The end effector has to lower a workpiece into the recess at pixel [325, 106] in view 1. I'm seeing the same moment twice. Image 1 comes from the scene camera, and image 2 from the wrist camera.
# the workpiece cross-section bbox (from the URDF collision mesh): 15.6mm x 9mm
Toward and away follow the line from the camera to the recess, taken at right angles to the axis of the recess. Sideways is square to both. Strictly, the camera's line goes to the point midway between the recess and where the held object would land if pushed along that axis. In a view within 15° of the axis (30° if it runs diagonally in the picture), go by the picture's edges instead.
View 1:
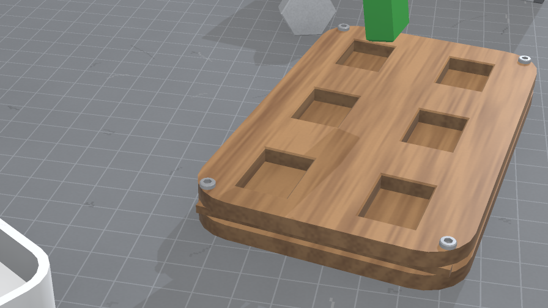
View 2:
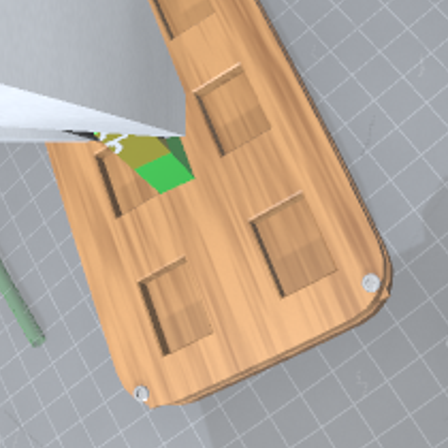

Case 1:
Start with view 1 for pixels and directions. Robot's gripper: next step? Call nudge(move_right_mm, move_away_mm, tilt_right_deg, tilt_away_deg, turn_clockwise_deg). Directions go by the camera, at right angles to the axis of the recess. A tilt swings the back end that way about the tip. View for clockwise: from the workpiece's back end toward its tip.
nudge(-18.0, -11.5, 9, -3, -2)
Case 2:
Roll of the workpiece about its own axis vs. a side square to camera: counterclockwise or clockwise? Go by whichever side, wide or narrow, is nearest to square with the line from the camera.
Clockwise
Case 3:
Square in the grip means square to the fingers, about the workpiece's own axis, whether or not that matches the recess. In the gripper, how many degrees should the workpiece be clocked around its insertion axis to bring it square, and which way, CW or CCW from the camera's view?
24° CW
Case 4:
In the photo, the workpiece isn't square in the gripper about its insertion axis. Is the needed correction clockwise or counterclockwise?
Clockwise
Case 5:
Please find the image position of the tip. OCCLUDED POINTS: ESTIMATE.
(388, 33)
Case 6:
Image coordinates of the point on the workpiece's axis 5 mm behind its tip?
(387, 18)
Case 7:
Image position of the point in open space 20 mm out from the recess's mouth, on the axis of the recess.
(328, 48)
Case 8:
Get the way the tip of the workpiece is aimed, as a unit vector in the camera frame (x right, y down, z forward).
[0.12, 0.88, 0.46]
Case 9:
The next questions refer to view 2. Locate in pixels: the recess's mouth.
(230, 108)
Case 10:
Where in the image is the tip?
(169, 159)
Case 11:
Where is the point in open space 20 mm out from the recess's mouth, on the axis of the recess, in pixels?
(197, 80)
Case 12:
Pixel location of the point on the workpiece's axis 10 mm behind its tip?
(154, 144)
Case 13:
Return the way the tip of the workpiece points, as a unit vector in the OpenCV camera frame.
[0.34, 0.27, 0.90]
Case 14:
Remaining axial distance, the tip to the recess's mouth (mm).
21.2 mm
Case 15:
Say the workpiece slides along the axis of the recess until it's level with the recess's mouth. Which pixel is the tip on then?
(207, 183)
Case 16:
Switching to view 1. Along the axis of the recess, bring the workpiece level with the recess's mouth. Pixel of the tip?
(382, 93)
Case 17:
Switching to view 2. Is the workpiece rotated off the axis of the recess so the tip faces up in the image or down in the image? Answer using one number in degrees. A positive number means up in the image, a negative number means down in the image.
-8
